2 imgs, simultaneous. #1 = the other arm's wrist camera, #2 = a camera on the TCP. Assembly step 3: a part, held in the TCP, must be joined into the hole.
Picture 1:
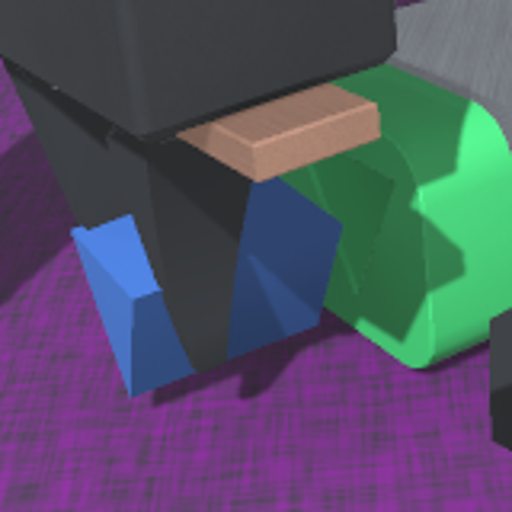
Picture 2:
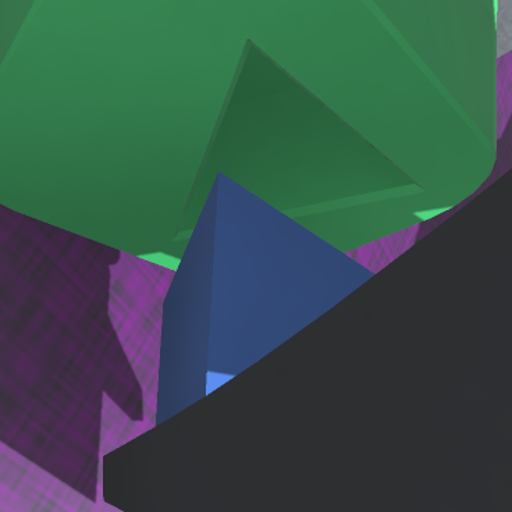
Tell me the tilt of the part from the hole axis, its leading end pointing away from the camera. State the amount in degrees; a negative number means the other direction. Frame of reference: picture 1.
-3

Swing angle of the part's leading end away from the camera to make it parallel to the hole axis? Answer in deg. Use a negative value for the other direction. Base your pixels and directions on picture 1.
+3

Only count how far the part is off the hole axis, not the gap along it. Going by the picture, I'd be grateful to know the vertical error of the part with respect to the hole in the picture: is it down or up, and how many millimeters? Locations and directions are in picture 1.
Down, 4.2 mm

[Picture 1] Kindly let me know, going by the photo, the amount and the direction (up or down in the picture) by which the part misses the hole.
Down, 4.2 mm

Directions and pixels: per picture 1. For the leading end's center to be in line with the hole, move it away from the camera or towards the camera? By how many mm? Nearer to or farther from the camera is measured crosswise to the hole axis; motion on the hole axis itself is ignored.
2.2 mm towards

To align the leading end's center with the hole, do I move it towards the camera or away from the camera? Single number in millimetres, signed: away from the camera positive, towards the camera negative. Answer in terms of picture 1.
-2.2
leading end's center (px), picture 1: (306, 238)
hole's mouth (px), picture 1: (346, 202)
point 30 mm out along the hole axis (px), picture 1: (219, 249)
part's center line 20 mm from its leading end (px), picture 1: (219, 269)
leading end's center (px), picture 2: (251, 261)
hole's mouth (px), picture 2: (277, 177)
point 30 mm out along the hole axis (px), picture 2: (274, 384)
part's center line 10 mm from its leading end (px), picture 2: (247, 325)
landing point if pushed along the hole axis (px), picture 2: (252, 193)
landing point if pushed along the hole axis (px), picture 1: (348, 222)

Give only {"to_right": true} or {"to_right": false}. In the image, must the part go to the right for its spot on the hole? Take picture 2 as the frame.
{"to_right": true}
